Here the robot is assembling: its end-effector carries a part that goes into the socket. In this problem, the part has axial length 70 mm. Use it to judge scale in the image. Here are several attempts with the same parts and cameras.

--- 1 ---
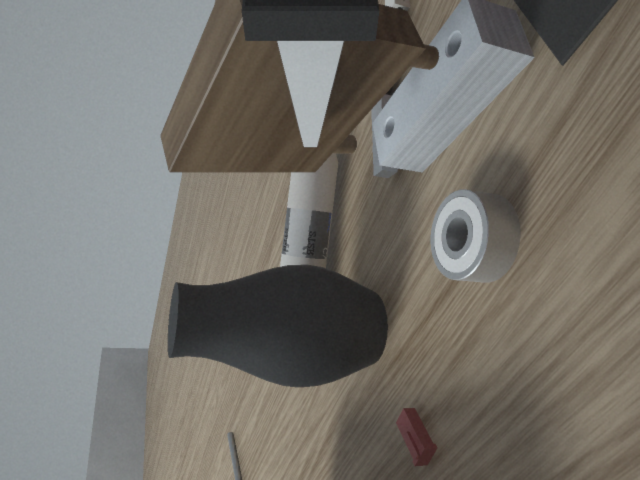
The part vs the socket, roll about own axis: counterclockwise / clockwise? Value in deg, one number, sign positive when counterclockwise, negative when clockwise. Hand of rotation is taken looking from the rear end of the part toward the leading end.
0

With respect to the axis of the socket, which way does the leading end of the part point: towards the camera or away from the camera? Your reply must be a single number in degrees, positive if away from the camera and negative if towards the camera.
16

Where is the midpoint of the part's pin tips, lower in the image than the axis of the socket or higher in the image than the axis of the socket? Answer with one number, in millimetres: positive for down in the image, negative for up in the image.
7.7
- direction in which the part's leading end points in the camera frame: [0.83, -0.06, 0.56]

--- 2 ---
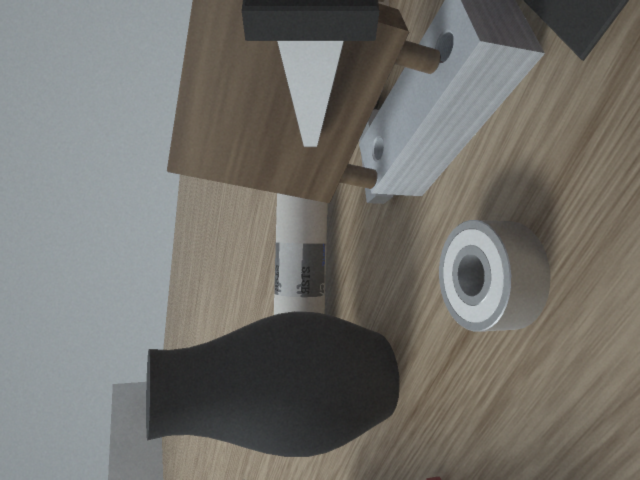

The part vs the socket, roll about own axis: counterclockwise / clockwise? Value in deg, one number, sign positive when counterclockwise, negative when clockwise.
12

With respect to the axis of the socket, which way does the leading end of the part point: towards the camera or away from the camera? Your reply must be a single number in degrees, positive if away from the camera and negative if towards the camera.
-6

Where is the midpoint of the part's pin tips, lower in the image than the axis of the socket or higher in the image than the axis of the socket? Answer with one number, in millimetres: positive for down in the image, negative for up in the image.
7.4
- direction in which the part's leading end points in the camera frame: [0.95, 0.17, 0.26]
